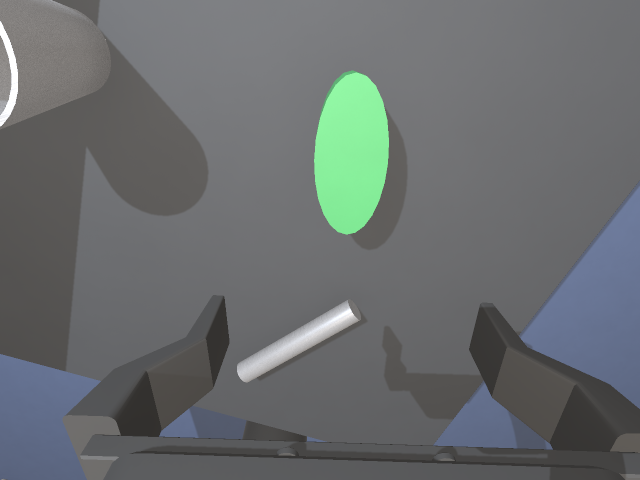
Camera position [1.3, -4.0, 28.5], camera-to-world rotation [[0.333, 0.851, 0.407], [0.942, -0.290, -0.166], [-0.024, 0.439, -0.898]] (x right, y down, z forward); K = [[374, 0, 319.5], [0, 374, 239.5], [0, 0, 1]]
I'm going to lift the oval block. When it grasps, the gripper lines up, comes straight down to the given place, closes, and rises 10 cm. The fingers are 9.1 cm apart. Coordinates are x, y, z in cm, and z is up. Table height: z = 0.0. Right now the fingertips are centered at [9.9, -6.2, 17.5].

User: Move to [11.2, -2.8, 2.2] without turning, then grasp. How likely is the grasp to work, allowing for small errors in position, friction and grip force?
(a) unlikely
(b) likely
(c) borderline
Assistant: a

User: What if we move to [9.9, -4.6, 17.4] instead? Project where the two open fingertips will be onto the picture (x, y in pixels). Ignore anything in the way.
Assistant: [267, 309] and [518, 317]

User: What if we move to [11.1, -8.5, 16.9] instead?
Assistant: [192, 349] and [417, 356]
